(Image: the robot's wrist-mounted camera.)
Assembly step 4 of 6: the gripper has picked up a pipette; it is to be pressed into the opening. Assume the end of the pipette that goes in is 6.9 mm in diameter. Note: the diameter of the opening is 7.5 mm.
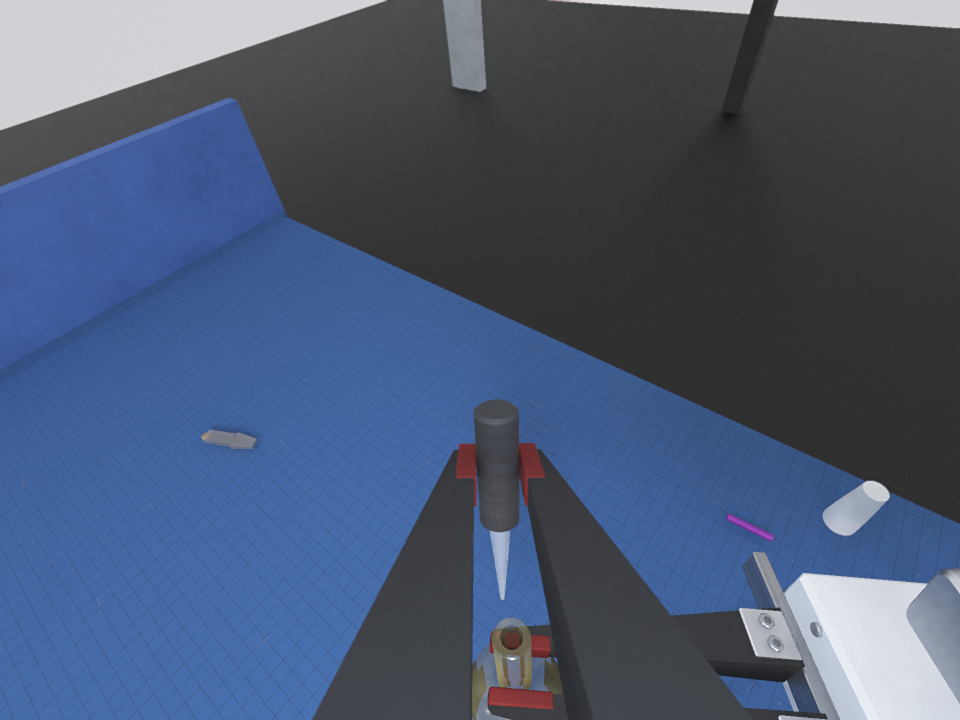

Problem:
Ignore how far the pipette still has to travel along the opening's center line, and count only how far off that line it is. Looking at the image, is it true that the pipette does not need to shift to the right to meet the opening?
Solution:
No
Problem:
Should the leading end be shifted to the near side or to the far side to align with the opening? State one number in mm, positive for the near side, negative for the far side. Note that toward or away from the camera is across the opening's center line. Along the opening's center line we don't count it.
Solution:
10
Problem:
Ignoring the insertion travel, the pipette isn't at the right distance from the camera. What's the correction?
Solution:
Bring it closer to the camera.
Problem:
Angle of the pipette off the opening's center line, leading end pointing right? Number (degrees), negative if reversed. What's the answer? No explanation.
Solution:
-2
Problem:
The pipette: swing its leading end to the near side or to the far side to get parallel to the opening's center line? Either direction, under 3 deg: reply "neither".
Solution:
Far side
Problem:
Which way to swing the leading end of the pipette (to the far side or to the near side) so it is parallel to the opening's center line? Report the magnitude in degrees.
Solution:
12 deg to the far side
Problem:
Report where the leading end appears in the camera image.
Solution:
(502, 597)
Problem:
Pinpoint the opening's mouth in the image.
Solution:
(511, 637)
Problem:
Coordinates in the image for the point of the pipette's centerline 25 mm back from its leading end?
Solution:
(500, 543)
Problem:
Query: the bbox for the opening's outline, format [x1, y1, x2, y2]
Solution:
[500, 624, 523, 649]
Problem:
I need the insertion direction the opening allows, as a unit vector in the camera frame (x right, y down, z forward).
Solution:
[0.07, 0.79, 0.61]
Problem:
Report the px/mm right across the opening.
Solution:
3.1
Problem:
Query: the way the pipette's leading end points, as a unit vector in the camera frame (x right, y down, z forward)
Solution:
[0.04, 0.90, 0.43]
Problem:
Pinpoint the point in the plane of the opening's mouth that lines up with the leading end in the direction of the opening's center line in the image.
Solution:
(503, 606)
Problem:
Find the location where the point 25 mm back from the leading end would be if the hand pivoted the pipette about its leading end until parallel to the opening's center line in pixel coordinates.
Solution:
(498, 559)
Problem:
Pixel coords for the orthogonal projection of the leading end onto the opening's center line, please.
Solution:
(510, 628)
